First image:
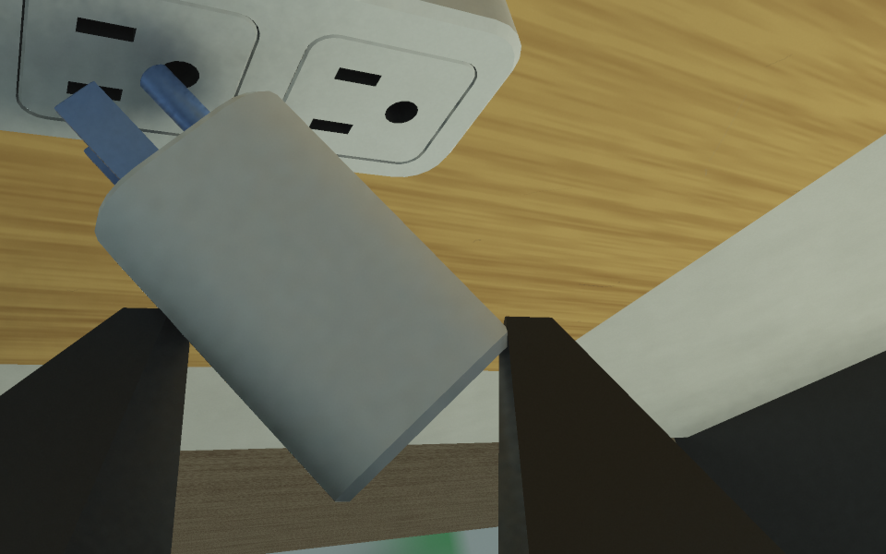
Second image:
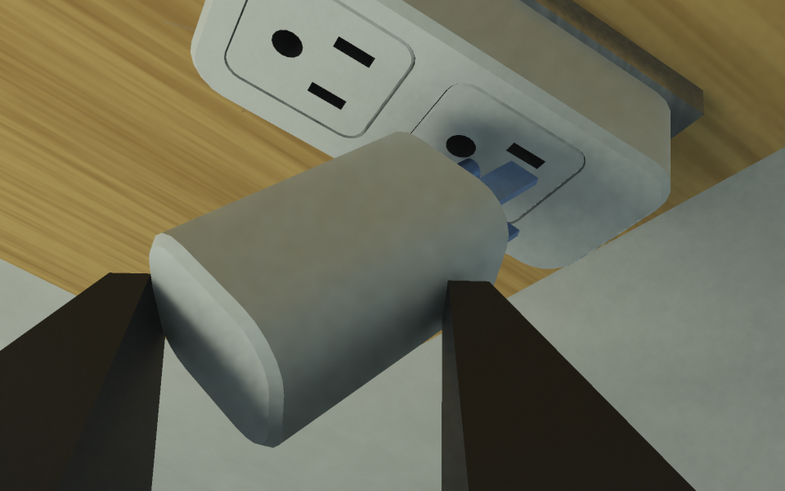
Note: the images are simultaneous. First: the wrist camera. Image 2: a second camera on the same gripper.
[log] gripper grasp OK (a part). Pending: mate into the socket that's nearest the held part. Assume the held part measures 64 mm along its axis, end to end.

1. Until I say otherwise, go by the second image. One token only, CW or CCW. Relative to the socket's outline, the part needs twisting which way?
CW
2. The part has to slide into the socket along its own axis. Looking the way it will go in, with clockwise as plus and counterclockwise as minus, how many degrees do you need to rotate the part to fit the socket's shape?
+26°
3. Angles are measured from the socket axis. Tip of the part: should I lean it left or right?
Left.
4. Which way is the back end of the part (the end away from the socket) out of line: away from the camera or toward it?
Toward it
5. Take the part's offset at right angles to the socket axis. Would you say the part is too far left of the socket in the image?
No
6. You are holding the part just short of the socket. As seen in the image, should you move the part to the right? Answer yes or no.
No
